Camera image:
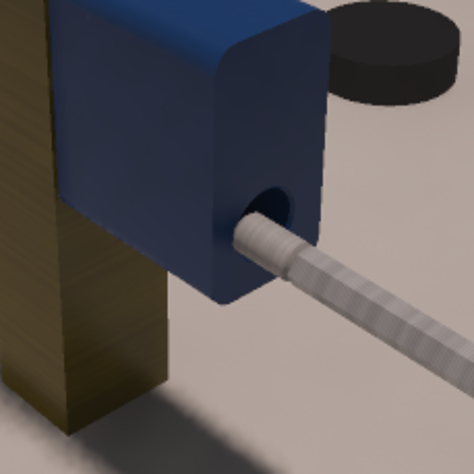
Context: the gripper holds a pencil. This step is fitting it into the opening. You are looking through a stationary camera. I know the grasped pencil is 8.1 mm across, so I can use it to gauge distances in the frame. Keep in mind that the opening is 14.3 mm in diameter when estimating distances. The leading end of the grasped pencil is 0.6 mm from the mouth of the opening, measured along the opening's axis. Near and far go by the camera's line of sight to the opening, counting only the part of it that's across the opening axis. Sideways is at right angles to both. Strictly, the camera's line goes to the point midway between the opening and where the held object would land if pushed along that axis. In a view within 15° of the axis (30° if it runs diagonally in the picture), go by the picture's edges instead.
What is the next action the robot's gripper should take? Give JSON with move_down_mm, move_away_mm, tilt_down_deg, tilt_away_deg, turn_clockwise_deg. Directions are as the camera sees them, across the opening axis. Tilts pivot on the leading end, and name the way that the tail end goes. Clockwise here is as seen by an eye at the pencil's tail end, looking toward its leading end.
{"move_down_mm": -2.8, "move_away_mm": 5.8, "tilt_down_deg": -1, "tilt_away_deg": -8, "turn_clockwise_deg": 0}
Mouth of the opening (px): (265, 224)
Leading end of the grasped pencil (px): (243, 229)
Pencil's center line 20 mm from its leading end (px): (329, 282)
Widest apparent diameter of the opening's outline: 76 px
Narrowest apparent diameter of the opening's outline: 44 px
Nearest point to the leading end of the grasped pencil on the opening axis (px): (267, 225)
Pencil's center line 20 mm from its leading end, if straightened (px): (323, 277)
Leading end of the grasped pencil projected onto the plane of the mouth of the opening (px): (241, 228)
